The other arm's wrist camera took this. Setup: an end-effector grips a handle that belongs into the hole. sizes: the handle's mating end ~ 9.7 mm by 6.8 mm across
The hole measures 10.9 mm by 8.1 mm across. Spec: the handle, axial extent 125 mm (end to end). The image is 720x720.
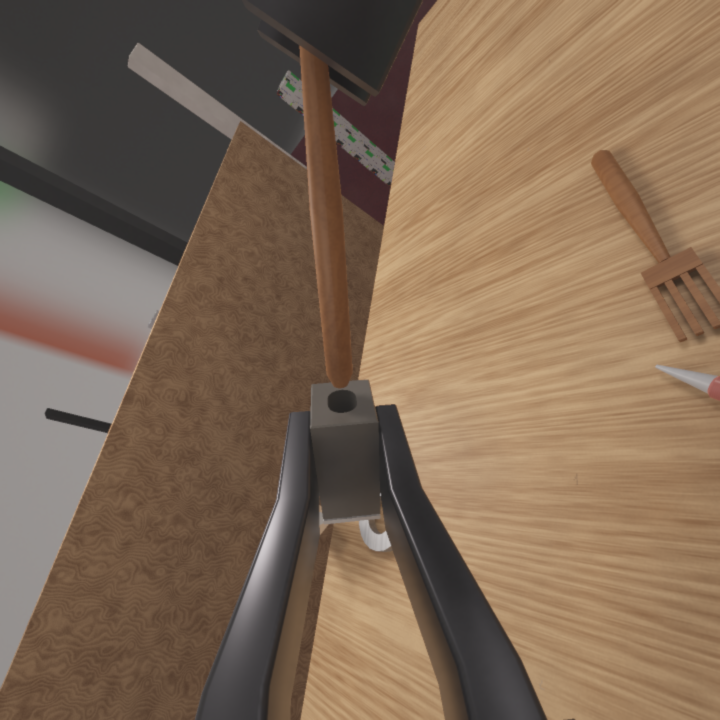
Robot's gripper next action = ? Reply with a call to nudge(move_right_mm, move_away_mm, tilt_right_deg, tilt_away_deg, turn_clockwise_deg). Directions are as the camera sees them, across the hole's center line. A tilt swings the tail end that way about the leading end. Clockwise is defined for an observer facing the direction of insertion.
nudge(0.1, 0.2, 0, 0, 0)

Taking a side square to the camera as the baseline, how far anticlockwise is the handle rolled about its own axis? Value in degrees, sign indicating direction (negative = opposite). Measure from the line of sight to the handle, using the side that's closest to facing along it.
0

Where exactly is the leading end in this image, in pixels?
(340, 382)

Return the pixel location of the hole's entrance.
(342, 400)

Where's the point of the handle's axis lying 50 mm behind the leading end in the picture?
(323, 173)

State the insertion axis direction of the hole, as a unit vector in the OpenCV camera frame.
[0.05, 0.86, 0.51]

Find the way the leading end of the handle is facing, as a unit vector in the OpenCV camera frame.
[0.05, 0.86, 0.51]

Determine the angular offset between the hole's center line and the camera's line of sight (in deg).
54 degrees

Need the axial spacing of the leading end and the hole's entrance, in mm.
6 mm

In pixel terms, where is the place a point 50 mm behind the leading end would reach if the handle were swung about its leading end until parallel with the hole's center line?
(323, 173)

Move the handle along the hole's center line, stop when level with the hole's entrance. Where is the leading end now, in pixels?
(341, 401)
